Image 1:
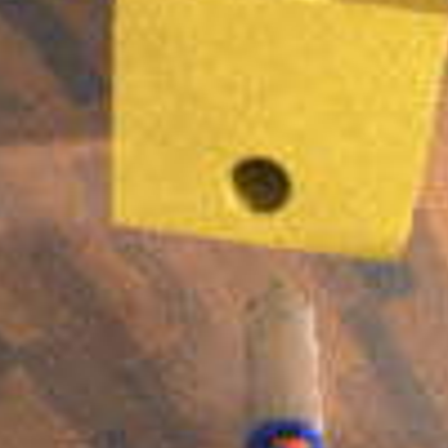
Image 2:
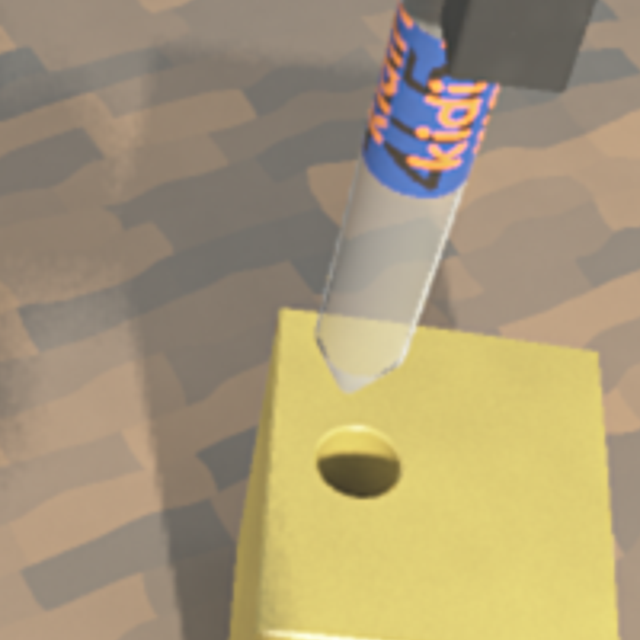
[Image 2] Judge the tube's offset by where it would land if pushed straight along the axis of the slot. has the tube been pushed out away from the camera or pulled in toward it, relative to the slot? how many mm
pulled in toward the camera, 7.3 mm
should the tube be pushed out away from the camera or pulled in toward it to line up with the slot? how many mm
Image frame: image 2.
pushed out away from the camera, 7.3 mm
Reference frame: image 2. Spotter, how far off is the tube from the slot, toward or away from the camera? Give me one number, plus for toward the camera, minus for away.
+7.3 mm
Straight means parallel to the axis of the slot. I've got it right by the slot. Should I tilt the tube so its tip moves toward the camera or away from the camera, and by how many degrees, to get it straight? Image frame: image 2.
Tip toward the camera, 5°
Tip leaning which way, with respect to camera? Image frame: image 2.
Away from the camera.
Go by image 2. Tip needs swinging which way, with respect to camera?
Toward the camera.
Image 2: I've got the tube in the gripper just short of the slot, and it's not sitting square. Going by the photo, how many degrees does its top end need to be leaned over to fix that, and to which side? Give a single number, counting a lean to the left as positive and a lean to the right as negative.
2°
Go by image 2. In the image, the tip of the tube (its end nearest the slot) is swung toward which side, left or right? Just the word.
left
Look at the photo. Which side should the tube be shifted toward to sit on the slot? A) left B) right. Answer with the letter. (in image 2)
B
